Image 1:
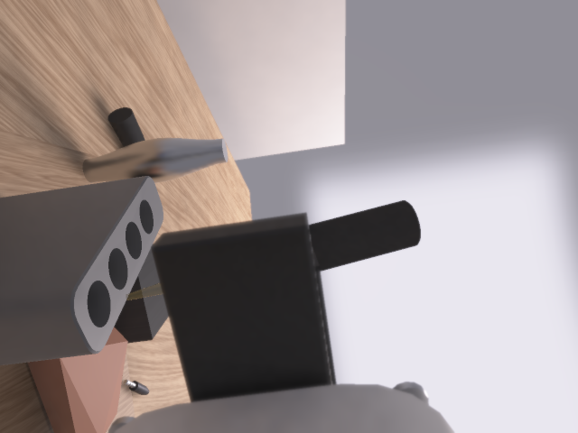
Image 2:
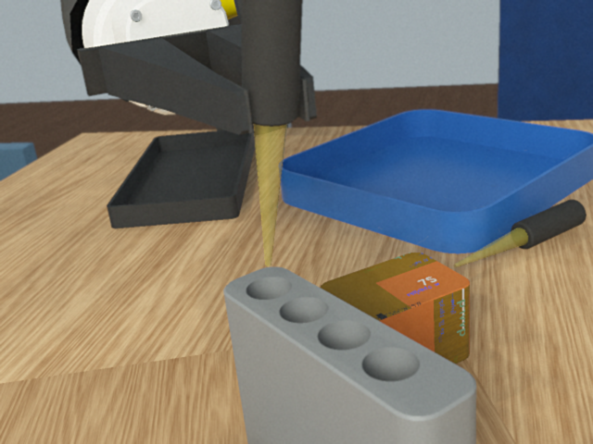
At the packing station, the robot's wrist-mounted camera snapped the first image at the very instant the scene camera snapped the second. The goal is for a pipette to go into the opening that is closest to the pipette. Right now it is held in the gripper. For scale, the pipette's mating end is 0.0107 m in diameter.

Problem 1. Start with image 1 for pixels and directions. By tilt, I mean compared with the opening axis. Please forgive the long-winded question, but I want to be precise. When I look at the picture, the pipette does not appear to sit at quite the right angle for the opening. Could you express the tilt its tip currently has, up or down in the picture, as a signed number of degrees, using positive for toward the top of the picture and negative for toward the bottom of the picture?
-7°
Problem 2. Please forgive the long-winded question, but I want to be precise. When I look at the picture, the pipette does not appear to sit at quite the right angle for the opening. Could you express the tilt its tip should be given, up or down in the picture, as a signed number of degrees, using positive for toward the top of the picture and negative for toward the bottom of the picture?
+7°
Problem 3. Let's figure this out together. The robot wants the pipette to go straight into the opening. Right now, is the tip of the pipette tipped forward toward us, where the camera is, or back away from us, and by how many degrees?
Forward toward us, 7 degrees.
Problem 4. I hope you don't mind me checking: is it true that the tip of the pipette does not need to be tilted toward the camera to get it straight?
Yes
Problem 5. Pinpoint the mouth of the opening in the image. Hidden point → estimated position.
x=99, y=303
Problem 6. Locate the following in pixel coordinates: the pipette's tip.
x=126, y=297
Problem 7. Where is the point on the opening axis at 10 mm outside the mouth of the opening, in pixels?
x=127, y=300
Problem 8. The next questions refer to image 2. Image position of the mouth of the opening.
x=268, y=287
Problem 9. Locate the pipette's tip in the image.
x=268, y=264
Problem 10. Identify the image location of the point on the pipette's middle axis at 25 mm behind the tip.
x=269, y=201
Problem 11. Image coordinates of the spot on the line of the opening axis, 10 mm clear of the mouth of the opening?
x=265, y=262
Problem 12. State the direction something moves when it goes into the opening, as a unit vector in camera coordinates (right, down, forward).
[0.10, 0.91, 0.40]
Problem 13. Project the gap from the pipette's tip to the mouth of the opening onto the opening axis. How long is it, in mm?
9.6 mm
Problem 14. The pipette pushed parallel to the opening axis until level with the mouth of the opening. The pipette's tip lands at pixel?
x=271, y=288
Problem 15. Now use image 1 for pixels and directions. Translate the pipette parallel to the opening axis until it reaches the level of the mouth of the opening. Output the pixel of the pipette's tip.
x=100, y=300
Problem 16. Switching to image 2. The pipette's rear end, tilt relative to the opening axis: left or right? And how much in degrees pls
7° right
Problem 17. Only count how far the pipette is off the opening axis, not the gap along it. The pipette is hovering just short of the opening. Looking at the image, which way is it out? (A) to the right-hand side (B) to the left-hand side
A
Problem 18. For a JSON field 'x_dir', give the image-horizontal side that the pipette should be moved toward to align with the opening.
left
